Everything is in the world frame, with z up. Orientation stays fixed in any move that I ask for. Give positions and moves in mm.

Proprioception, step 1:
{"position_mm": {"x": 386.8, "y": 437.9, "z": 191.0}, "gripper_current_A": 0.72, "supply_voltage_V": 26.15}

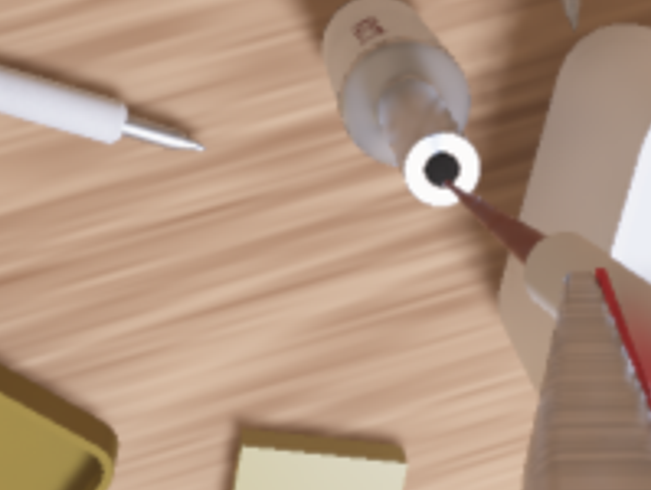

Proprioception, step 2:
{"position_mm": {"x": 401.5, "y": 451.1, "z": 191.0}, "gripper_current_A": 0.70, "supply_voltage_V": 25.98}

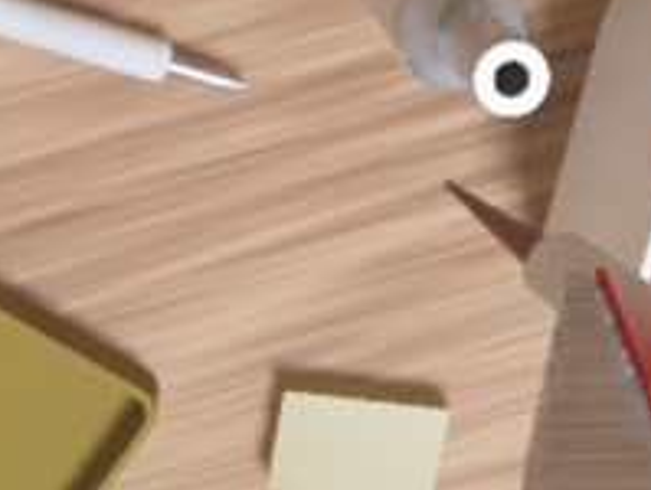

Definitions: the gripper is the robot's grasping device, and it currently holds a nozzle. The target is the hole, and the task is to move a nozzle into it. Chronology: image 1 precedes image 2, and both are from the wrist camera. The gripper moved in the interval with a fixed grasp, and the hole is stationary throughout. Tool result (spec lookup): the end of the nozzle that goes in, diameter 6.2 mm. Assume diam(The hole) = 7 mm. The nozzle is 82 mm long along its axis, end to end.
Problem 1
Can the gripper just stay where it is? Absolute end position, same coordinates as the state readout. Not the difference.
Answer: {"x": 401.5, "y": 451.1, "z": 191.0}
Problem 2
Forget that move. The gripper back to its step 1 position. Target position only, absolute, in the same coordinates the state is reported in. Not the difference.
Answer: {"x": 386.8, "y": 437.9, "z": 191.0}
